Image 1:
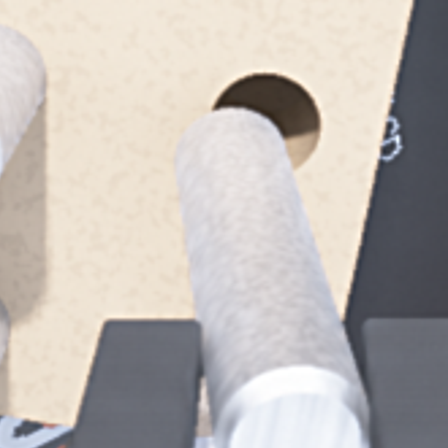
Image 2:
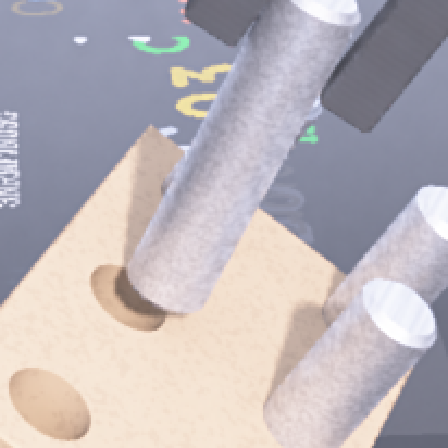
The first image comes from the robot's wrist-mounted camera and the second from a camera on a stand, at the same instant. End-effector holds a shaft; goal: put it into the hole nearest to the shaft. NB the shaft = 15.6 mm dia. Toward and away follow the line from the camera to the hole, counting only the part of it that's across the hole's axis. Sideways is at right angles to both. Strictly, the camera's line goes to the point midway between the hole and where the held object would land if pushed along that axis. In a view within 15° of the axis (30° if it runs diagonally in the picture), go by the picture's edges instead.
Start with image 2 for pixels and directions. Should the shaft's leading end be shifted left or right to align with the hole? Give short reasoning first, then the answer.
Tip at (162, 291), hole at (128, 297)
Gap along the axis ≈ 2.7 mm
Pushed straight in, it lands at (155, 301)
Its miss has a component of 23.5 px right
Scale that way ≈ 5.56 px/mm
Offset = 23.5 / 5.56 = 4.2 mm
=> left
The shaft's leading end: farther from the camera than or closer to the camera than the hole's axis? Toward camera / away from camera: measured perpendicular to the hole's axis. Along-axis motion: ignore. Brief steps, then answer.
Image 2: tip at (162, 291), hole at (128, 297)
Image 1: tip at (229, 155), hole at (265, 125)
Let g be the gap along the axis, d the offset away from image 2's camera, and s the offset to the right in image 2
s ≈ 4.2 mm
In image 2 it looks 4.7 mm out along the axis: 0.82 g + 0.57 d = 4.7
In image 1 it looks 4.3 mm out along the axis: 0.31 g + 0.94 d - 0.16 s = 4.3
Solving: g = 2.7 mm, d = 4.4 mm
=> farther
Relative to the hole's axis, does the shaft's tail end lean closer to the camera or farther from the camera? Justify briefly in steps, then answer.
If it were straight, the shaft would be seen about 56° from end-on
It's seen about 61° from end-on
Its tail end leans 61 - 56 = 5° farther from the camera, so its tip points closer to the camera
=> farther
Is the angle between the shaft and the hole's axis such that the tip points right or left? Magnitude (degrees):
9° right
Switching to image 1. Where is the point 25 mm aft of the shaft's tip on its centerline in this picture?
(249, 241)
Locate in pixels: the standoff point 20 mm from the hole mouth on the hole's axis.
(263, 174)
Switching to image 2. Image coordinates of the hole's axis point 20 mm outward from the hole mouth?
(186, 223)
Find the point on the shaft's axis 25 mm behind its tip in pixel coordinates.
(221, 181)
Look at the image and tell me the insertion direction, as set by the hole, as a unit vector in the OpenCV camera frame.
[-0.54, 0.62, 0.56]
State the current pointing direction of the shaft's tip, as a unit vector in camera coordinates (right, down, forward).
[-0.44, 0.75, 0.50]
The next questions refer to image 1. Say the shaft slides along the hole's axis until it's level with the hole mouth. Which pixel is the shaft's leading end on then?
(229, 148)
